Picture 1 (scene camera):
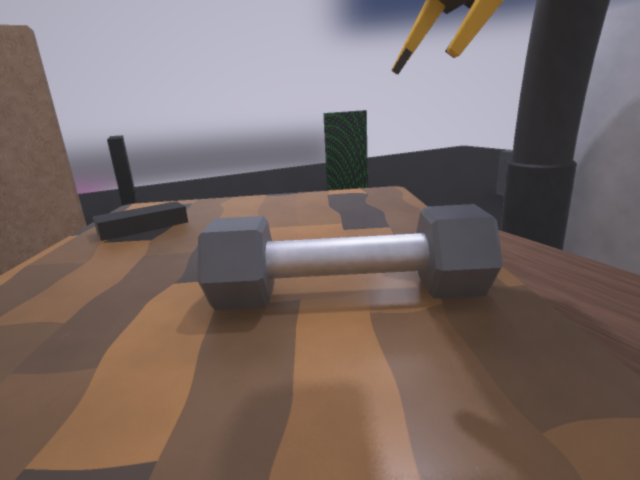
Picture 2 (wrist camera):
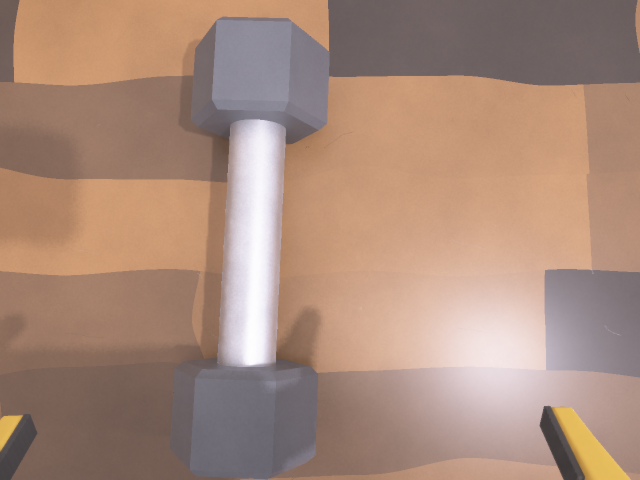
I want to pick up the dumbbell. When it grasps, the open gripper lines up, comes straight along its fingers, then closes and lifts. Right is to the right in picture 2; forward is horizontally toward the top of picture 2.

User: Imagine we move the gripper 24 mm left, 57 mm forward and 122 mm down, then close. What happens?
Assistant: It's held firmly, and lifts cleanly.
